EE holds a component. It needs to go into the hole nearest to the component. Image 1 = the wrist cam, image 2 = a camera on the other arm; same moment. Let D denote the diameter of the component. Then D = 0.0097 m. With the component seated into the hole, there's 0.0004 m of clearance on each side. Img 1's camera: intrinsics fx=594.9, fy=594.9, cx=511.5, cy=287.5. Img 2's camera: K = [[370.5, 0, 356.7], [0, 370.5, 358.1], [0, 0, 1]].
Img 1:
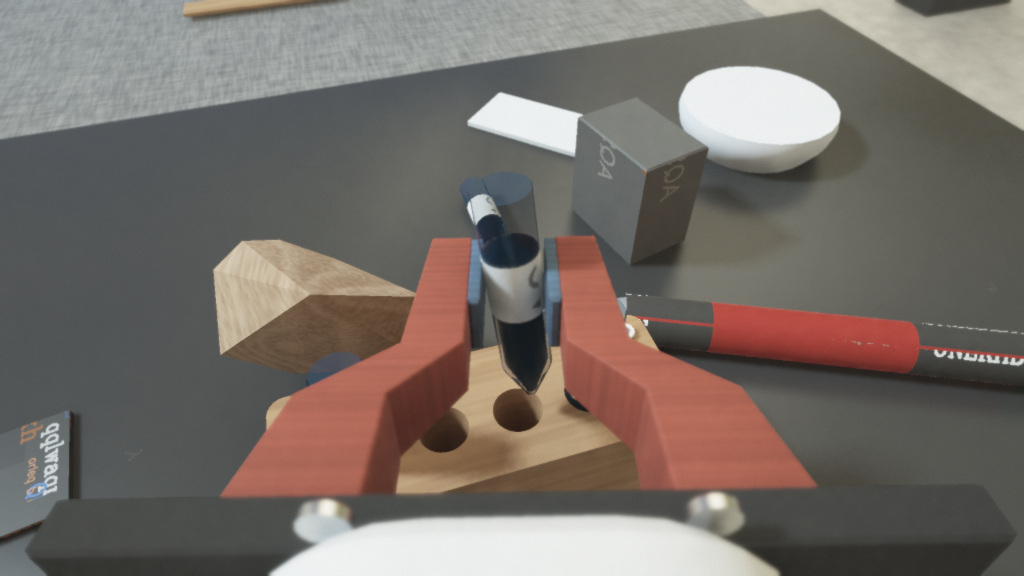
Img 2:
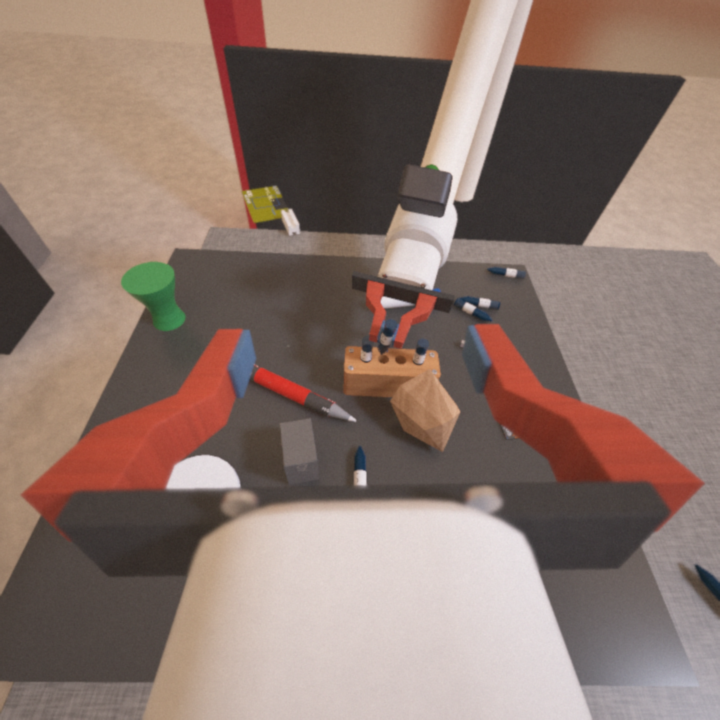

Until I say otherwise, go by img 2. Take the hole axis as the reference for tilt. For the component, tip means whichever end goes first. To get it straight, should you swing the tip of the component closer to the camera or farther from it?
closer
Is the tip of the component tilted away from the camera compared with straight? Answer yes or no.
yes
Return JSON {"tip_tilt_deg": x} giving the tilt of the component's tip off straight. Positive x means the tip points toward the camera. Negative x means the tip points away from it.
{"tip_tilt_deg": -7}
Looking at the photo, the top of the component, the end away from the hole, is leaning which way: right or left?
right
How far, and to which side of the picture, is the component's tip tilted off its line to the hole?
5° to the left
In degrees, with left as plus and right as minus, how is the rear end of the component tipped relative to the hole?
-5°
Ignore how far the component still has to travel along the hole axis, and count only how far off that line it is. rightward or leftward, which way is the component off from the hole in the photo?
leftward
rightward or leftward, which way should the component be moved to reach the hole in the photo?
rightward
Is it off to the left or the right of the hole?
left
